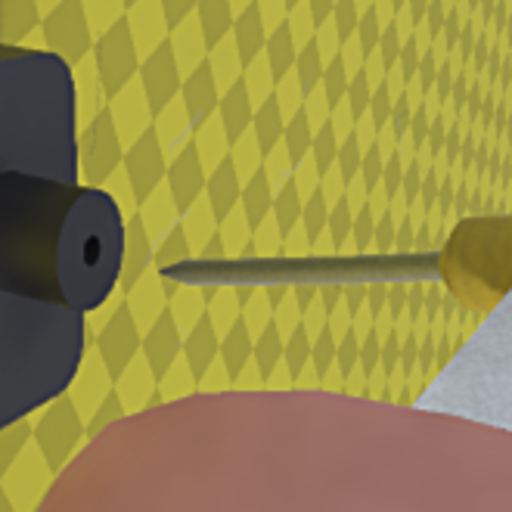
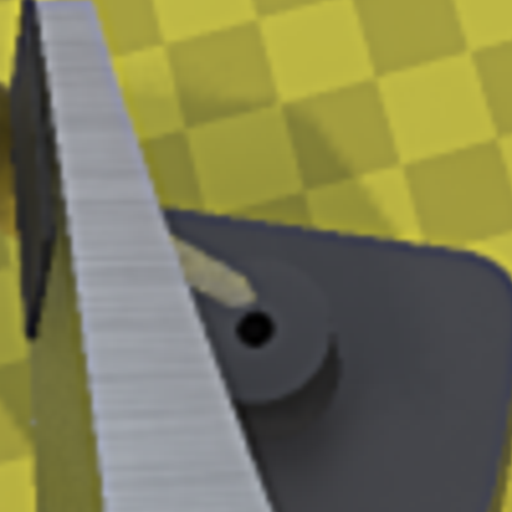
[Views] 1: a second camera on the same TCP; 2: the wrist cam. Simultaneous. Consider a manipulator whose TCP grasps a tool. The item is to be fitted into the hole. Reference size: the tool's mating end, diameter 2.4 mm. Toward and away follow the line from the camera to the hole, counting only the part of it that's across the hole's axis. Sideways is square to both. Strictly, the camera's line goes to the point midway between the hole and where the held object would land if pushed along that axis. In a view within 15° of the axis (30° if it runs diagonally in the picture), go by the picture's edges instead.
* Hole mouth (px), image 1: [91, 250]
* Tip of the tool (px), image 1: [159, 272]
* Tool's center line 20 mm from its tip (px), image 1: [332, 269]
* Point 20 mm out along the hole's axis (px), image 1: [279, 288]
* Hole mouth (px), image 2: [255, 329]
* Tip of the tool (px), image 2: [251, 300]
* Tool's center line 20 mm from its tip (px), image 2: [145, 240]
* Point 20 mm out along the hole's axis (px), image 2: [228, 232]
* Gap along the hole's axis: 8 mm
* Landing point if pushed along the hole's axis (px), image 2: [260, 335]
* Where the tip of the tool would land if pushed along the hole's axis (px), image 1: [89, 256]
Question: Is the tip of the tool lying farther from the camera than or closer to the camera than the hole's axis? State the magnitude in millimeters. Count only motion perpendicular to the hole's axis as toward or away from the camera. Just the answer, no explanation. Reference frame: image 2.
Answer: 1 mm closer
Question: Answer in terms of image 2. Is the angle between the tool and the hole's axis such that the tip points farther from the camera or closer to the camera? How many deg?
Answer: 3.7° farther
